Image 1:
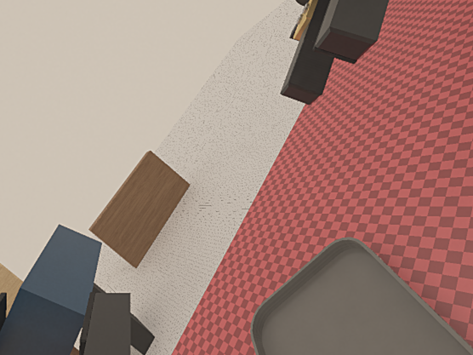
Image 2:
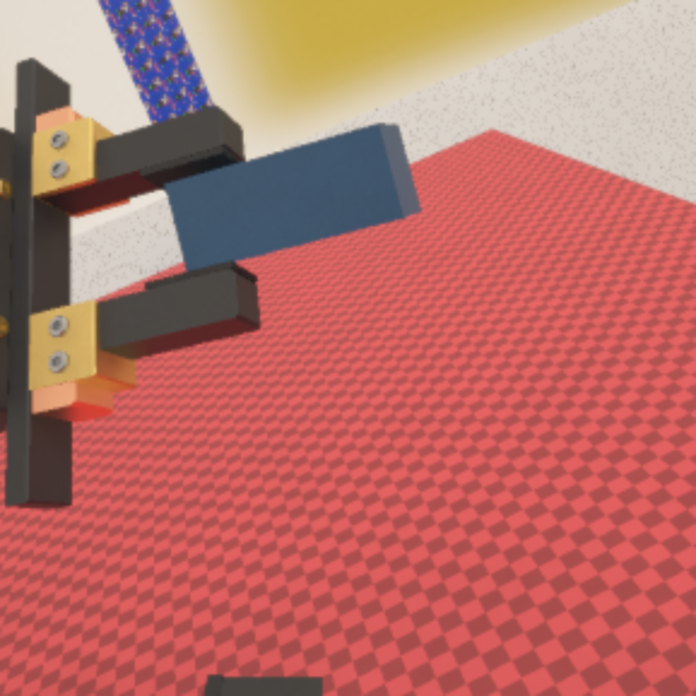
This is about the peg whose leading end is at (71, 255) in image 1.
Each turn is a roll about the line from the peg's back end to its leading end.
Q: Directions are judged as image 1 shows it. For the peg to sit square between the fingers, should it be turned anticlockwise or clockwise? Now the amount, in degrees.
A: anticlockwise, 23 degrees
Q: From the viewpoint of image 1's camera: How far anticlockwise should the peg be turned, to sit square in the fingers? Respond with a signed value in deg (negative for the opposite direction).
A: 23
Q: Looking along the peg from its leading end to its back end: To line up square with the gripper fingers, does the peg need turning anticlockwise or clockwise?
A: clockwise
